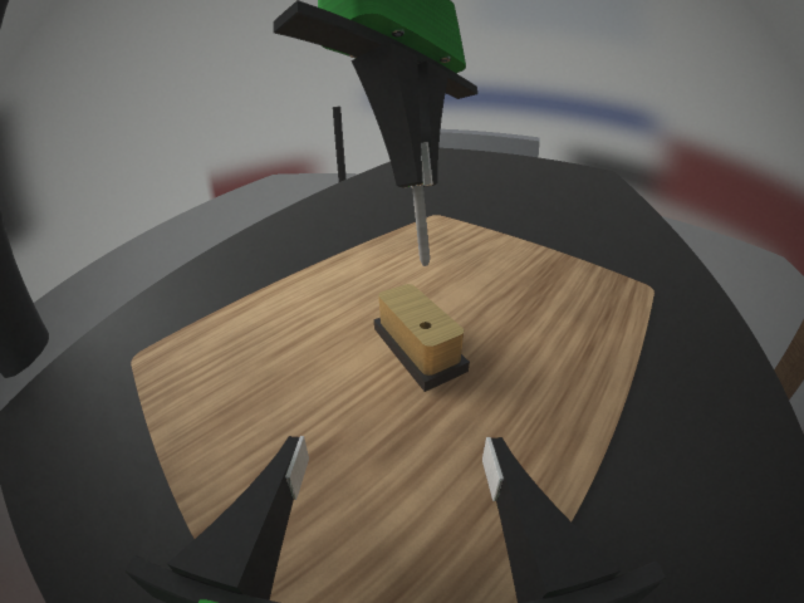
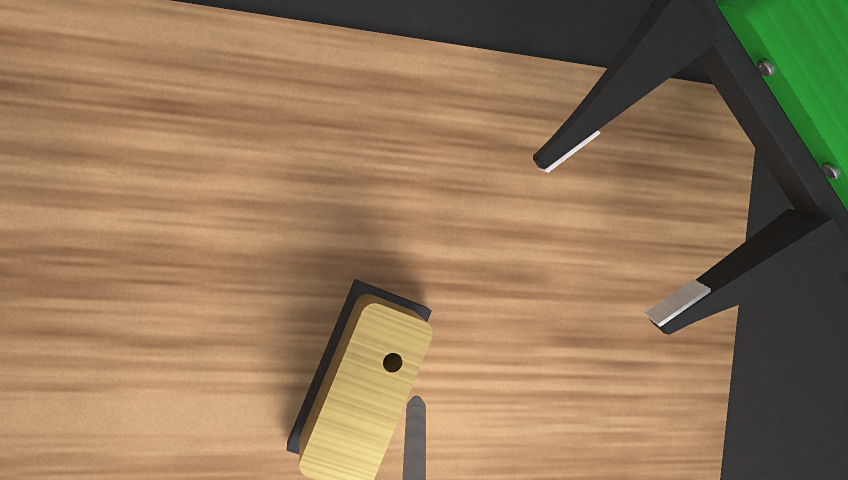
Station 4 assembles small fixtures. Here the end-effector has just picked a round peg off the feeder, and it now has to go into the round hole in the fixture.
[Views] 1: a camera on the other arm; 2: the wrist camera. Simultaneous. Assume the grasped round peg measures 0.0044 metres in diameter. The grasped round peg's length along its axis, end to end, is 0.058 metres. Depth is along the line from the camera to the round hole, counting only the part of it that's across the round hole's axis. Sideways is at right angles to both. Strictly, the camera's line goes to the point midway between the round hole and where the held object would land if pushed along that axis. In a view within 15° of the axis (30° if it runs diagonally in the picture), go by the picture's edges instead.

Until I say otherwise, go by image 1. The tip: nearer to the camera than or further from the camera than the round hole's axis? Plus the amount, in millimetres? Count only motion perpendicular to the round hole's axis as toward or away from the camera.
0.3 mm nearer

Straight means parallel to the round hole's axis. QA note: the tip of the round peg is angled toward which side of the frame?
Right

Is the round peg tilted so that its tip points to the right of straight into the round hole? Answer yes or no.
yes

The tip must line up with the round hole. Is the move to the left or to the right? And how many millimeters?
0.4 mm right

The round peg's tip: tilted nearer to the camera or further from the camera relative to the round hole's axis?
nearer

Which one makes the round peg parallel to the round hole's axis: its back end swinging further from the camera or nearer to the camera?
nearer
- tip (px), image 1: [425, 265]
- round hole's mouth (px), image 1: [425, 325]
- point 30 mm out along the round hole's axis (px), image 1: [426, 268]
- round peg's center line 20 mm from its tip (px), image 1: [420, 217]
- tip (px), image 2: [416, 400]
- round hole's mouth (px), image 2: [392, 362]
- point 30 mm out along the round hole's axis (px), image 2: [413, 397]
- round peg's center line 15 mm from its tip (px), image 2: [415, 443]
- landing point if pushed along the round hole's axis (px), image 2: [394, 363]
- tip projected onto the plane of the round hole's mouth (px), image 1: [424, 325]

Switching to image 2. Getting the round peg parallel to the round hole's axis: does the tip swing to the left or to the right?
left

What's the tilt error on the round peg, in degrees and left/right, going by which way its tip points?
18° right
